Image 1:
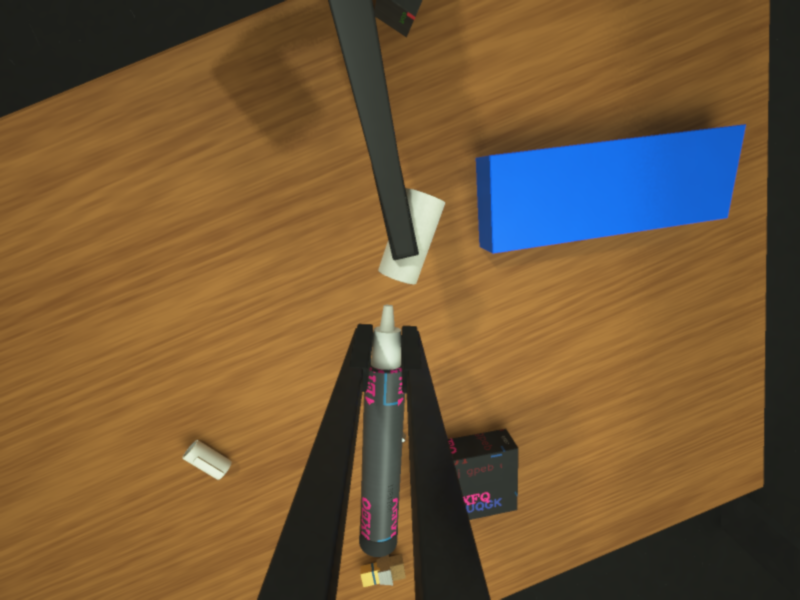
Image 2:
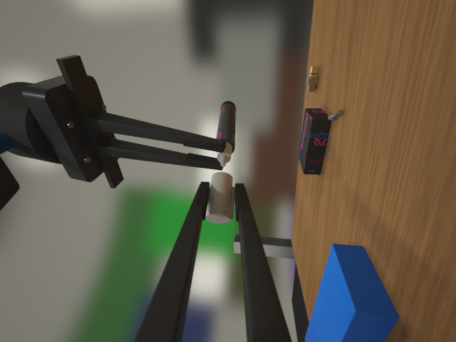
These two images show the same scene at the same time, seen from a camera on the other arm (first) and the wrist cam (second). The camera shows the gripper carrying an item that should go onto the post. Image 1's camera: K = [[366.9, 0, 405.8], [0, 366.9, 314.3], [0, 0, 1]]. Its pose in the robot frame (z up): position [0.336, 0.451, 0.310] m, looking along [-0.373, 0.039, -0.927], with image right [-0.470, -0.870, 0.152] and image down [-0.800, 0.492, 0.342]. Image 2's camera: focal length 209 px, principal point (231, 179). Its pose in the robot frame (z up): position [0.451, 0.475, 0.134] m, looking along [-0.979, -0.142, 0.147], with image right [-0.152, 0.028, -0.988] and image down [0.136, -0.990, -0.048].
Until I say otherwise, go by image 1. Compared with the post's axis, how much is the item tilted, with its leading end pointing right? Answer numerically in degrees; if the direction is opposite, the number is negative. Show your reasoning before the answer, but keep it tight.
Leading end at (397, 277)
30 mm back along its center line: (422, 205)
If it were straight, that would be at (400, 200)
The difference has a component of 21.5 px right
At about 2.55 px/mm, that's 21.5 / 2.55 = 8.4 mm
Its rear end leans asin(8.4 / 30) = 16° that way, so its leading end points left
Final answer: -16

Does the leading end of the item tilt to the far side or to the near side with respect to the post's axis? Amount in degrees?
far side, 1°
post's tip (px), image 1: (388, 305)
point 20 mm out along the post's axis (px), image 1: (390, 257)
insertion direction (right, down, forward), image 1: [-0.05, 0.97, 0.22]
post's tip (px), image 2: (223, 165)
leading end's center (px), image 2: (222, 177)
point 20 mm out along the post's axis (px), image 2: (221, 181)
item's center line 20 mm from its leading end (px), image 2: (219, 200)
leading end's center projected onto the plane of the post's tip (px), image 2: (223, 168)
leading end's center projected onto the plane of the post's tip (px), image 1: (395, 306)
